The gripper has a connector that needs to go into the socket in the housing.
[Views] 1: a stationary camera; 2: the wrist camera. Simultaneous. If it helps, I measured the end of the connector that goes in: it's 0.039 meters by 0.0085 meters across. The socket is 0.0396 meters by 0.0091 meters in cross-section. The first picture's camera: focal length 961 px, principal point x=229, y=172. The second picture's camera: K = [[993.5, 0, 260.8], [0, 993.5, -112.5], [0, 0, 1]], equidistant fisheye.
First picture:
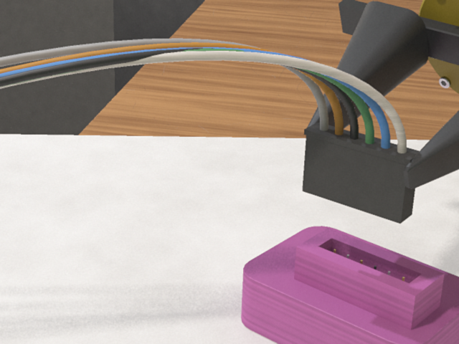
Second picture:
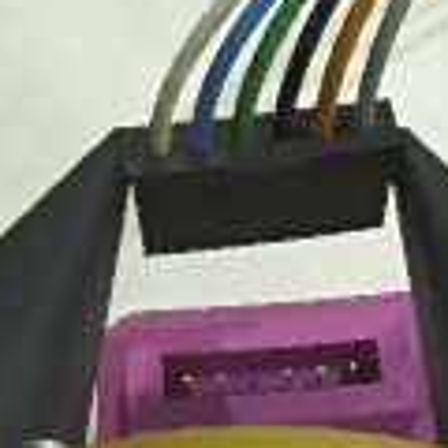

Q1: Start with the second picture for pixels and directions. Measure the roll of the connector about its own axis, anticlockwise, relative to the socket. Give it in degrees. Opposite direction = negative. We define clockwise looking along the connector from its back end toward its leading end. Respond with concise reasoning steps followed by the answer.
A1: Across its leading end, its midline runs from x=142, y=236 to x=377, y=207
Matched to the socket, that would run from x=142, y=230 to x=378, y=213
So it's rolled about 4° anticlockwise
So: 4

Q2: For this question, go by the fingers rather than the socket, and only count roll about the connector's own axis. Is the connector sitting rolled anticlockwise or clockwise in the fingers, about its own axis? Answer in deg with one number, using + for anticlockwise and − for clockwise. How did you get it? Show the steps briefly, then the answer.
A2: Across its leading end, its midline runs from x=142, y=236 to x=377, y=207
Square in the fingers, that would run from x=142, y=221 to x=379, y=221
So it's rolled about 8° anticlockwise
So: 8

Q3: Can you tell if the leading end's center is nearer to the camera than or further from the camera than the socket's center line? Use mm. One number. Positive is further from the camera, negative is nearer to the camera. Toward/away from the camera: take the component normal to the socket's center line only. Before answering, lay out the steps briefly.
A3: The second picture: leading end at x=261, y=223, socket at x=270, y=370
The first picture: leading end at x=355, y=203, socket at x=368, y=259
Let g be the gap along the axis, d the offset away from the second picture's camera, and s the offset to the right in the second picture
s ≈ -1.8 mm
In the second picture it looks 24.4 mm out along the axis: 0.4 g + 0.92 d + 0.01 s = 24.4
In the first picture it looks 19.0 mm out along the axis: 0.87 g - 0.4 d + 0.28 s = 19.0
Solving: g = 28.9 mm, d = 14.0 mm
So: 14.0

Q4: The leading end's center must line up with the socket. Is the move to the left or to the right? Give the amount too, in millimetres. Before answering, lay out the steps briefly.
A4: Leading end at x=261, y=223, socket at x=270, y=370
Gap along the axis ≈ 28.8 mm
Pushed straight in, it lands at x=261, y=303
Its miss has a component of 10.0 px to the left
Scale that way ≈ 5.48 px/mm
Offset = 10.0 / 5.48 = 1.8 mm
So: Right, 1.8 mm
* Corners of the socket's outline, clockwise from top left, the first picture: x=318, y=246, x=331, y=238, x=421, y=273, x=409, y=283
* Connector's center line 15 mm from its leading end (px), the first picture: x=359, y=164
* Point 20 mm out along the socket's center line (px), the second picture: x=271, y=322
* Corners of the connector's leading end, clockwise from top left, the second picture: x=141, y=214, x=372, y=187, x=383, y=228, x=144, y=258
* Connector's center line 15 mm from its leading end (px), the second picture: x=261, y=171
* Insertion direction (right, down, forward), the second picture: [0.00, 0.78, 0.62]
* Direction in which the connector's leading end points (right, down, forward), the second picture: [0.00, 0.78, 0.62]
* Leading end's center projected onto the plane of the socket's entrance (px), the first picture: x=348, y=274

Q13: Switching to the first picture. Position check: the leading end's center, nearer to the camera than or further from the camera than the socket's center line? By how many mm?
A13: Nearer, 12.5 mm
